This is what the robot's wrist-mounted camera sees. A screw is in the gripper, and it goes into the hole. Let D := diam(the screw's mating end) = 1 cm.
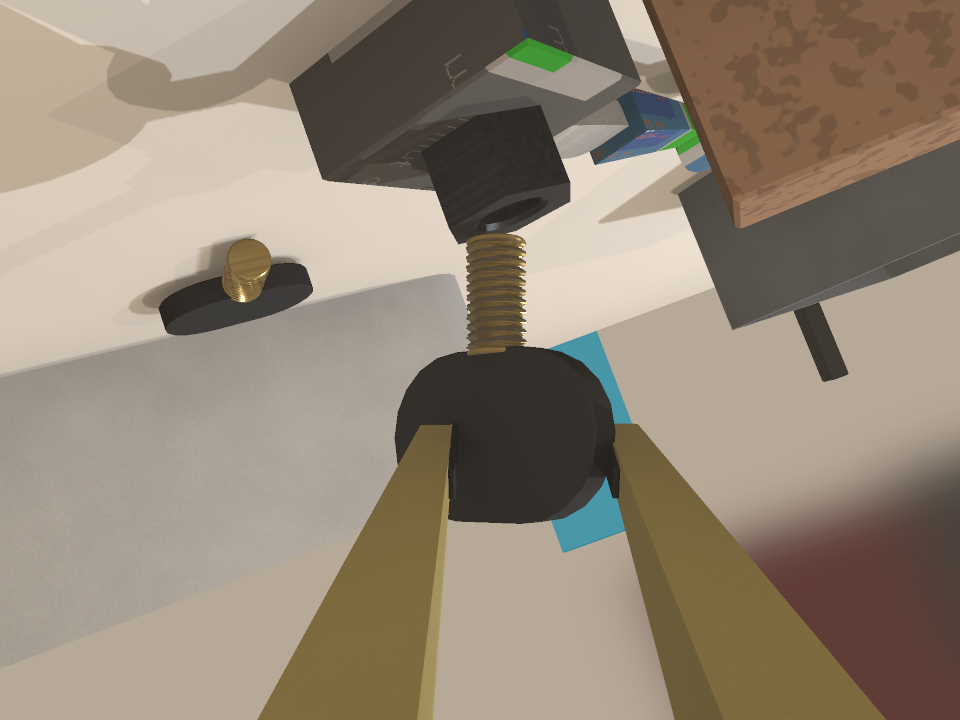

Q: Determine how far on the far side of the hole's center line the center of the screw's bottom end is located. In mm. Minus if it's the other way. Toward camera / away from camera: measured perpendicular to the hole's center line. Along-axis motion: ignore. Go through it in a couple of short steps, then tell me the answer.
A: Tip at (495,240), hole at (511,214)
Gap along the axis ≈ 2.7 mm
Pushed straight in, it lands at (490,225)
Its miss has a component of 1.8 px away from the camera
Scale that way ≈ 1.55 px/mm
Offset = 1.8 / 1.55 = 1.2 mm
=> +1.2
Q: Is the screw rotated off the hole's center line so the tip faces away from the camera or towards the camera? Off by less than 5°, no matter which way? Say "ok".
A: ok
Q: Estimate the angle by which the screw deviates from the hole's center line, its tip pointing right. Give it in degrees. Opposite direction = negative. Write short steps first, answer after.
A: Tip at (495,240)
30 mm back along its center line: (497,425)
If it were straight, that would be at (560,414)
The difference has a component of 62.9 px left
At about 6.32 px/mm, that's 62.9 / 6.32 = 10.0 mm
Its back end leans asin(10.0 / 30) = 19° that way, so its tip points right
=> +19
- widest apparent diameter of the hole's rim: 68 px
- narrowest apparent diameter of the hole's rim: 17 px
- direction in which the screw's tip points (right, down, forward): [-0.01, -0.99, 0.13]
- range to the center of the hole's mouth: 14.5 cm
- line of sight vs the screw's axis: 75°
